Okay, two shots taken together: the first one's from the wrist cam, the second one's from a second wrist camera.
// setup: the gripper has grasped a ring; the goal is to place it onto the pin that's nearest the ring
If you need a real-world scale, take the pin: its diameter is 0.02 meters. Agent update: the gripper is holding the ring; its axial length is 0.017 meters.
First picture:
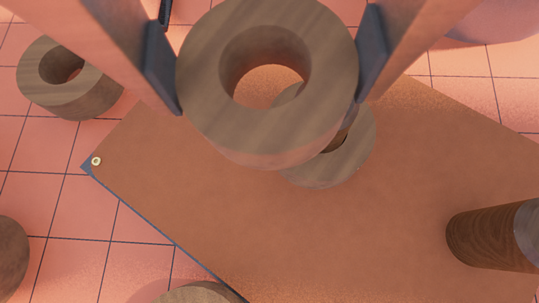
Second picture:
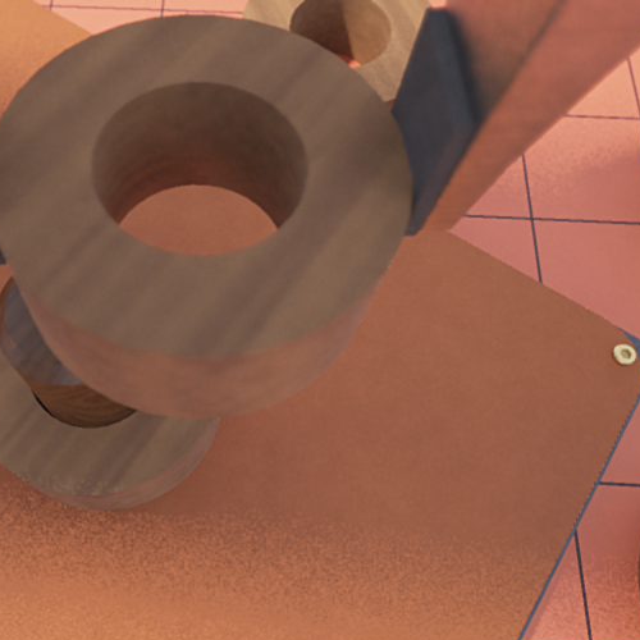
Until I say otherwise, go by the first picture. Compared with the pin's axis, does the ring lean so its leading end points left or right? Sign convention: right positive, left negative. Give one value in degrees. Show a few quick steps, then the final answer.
Leading end at [270, 98]
10 mm back along its center line: [267, 80]
If it were straight, that would be at [268, 78]
The difference has a component of 1.0 px left
At about 4.06 px/mm, that's 1.0 / 4.06 = 0.2 mm
Its rear end leans asin(0.2 / 10) = 1° that way, so its leading end points right
Answer: 1
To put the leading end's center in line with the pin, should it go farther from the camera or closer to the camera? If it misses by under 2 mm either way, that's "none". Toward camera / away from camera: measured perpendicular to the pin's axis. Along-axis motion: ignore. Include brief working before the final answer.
The first picture: leading end at [270, 98], pin at [327, 99]
The second picture: leading end at [197, 256], pin at [66, 306]
Let g be the gap along the axis, d the offset away from the first picture's camera, and s the offset to the right in the first picture
s ≈ -16.4 mm
In the first picture it looks -3.5 mm out along the axis: 0.48 g + 0.86 d + 0.16 s = -3.5
In the second picture it looks -1.0 mm out along the axis: 0.46 g - 0.73 d + 0.5 s = -1.0
Solving: g = 7.4 mm, d = -5.2 mm
Answer: farther
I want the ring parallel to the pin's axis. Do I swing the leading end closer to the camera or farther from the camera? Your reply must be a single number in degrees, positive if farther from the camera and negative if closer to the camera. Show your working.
Leading end at [270, 98]
10 mm back along its center line: [267, 80]
If it were straight, that would be at [268, 78]
The difference has a component of 2.1 px closer to the camera
At about 3.6 px/mm, that's 2.1 / 3.6 = 0.6 mm
Its rear end leans asin(0.6 / 10) = 3° that way, so its leading end points farther from the camera
Answer: -3
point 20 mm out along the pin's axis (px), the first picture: [339, 59]
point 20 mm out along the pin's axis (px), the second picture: [26, 222]
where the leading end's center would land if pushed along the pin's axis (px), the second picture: [199, 284]
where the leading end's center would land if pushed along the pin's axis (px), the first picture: [271, 109]
